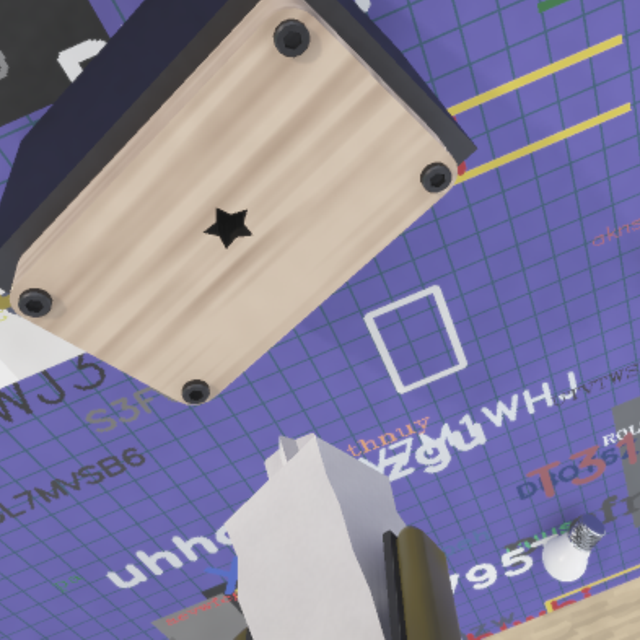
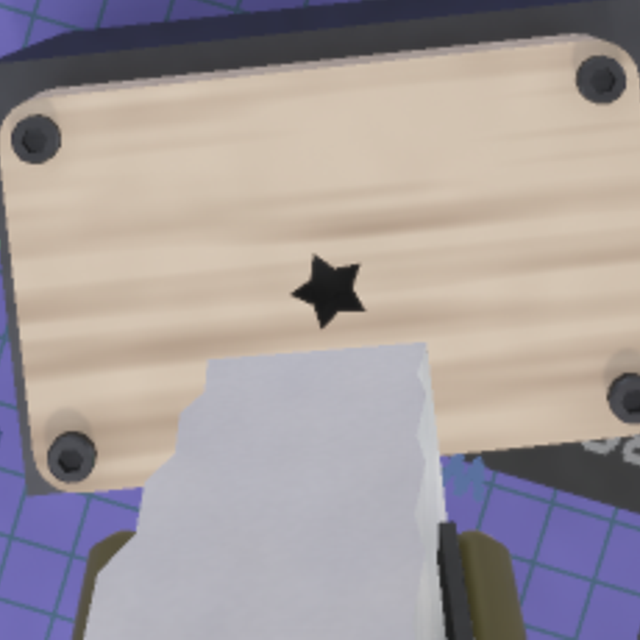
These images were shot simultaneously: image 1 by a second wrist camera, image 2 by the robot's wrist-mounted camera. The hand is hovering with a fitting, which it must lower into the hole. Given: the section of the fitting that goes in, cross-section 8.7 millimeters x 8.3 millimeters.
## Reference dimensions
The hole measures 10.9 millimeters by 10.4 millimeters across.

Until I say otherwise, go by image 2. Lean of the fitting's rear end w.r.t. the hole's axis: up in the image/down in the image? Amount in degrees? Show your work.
Tip at (335, 399)
30 mm back along its center line: (302, 562)
If it were straight, that would be at (347, 559)
The difference has a component of 4.3 px down in the image
At about 14.52 px/mm, that's 4.3 / 14.52 = 0.3 mm
Its rear end leans asin(0.3 / 30) = 1° that way, so its tip points up in the image
Final answer: down, 1°
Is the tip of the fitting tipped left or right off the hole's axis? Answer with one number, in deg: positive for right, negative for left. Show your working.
Tip at (335, 399)
30 mm back along its center line: (302, 562)
If it were straight, that would be at (347, 559)
The difference has a component of 45.1 px left
At about 14.73 px/mm, that's 45.1 / 14.73 = 3.1 mm
Its rear end leans asin(3.1 / 30) = 6° that way, so its tip points right
Final answer: 6
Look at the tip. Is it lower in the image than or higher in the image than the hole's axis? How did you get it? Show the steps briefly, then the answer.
Tip at (335, 399), hole at (330, 290)
Gap along the axis ≈ 58.7 mm
Pushed straight in, it lands at (322, 245)
Its miss has a component of 45.5 px up in the image
Scale that way ≈ 7.19 px/mm
Offset = 45.5 / 7.19 = 6.3 mm
Final answer: higher
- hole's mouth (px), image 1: (229, 226)
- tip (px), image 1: (293, 451)
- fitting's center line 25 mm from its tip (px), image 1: (337, 594)
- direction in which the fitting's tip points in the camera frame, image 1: [-0.27, -0.49, 0.83]
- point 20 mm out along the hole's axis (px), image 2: (334, 335)
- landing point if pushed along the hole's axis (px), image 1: (252, 241)
